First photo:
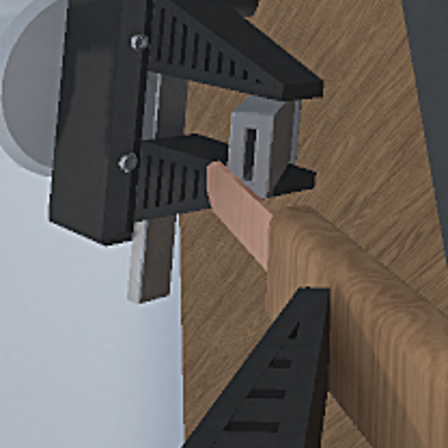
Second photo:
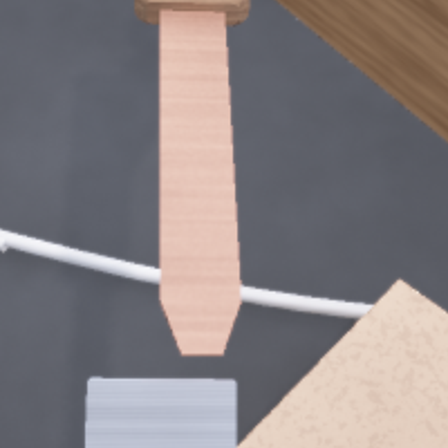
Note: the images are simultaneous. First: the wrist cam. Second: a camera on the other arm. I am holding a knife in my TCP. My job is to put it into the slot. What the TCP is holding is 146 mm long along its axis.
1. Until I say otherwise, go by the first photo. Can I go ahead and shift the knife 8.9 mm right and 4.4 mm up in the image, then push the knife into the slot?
Not yet. Tilt the knife's tail end 25° left, pivoting on its tip. Roll it 3° clockwise, as seen from its tail end. Then make that move, and push it straight in.
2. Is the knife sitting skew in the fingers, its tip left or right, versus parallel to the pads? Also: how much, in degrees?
left, 25°
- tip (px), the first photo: (208, 177)
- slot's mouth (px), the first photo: (249, 155)
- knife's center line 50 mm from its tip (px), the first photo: (267, 237)
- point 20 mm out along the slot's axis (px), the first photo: (232, 176)
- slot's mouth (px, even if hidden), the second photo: (163, 380)
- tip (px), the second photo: (201, 354)
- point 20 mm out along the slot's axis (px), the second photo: (166, 234)
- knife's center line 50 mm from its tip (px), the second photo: (194, 74)
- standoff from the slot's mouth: 2.8 mm
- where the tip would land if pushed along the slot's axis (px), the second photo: (201, 377)
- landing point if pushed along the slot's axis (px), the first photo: (210, 174)
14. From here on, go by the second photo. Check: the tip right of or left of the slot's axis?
right
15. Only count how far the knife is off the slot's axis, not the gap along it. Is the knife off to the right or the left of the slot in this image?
The right
